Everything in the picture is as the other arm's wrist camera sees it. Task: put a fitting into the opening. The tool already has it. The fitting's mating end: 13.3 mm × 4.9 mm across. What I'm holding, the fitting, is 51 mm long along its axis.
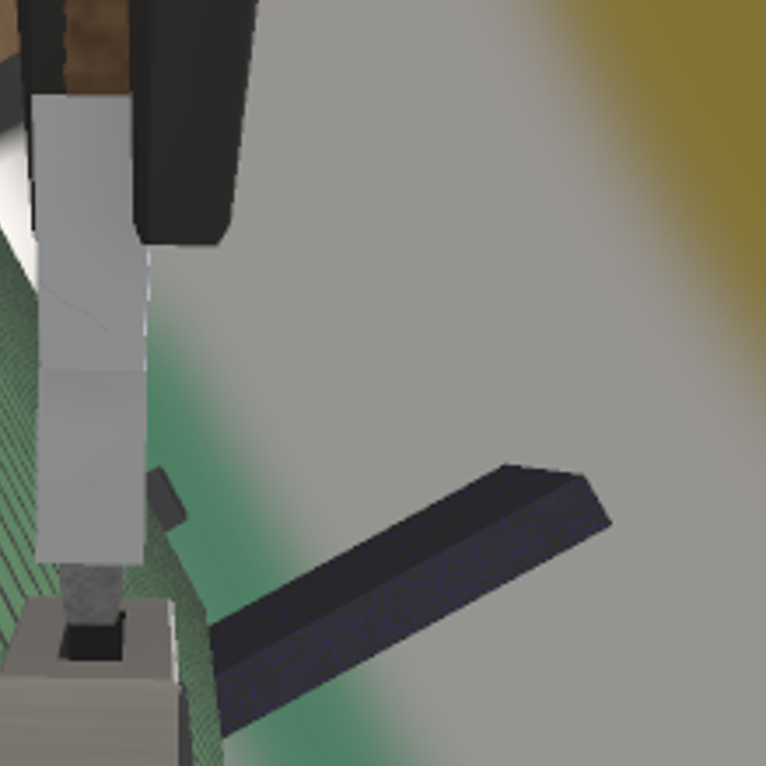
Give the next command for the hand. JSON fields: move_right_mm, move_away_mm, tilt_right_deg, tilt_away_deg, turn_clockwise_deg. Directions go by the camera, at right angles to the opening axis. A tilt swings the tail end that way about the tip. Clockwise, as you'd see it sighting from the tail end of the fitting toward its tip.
{"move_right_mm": -0.1, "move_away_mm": -0.1, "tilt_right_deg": 0, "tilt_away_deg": 0, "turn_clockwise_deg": 0}
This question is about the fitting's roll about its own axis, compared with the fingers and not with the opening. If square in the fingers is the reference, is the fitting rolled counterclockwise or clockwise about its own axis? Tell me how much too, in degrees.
clockwise, 20°
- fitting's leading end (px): x=94, y=605
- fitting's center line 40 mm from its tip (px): x=102, y=124
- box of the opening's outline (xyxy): [56, 609, 125, 661]
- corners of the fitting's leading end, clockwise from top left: x=75, y=587, x=118, y=588, x=115, y=624, x=67, y=623
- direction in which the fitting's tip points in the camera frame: [-0.02, 1.00, 0.05]
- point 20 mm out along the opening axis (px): x=97, y=395
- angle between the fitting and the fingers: 0°
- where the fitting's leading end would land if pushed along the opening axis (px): x=94, y=633
